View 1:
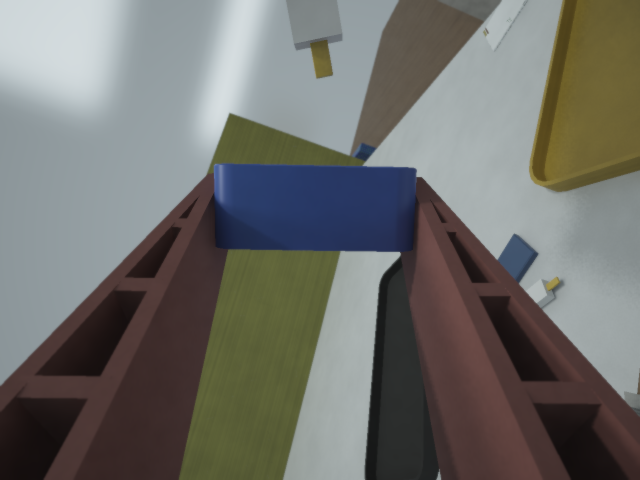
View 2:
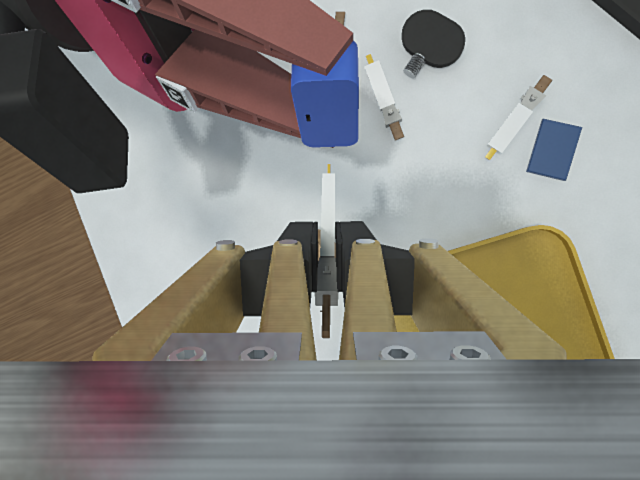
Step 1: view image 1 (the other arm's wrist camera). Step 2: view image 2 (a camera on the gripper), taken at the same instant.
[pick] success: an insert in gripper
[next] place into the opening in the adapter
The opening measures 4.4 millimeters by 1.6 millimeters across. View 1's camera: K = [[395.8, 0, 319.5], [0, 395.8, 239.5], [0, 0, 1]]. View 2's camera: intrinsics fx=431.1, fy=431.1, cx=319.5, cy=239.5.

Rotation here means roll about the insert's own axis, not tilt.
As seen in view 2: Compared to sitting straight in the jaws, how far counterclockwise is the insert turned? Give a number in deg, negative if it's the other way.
0
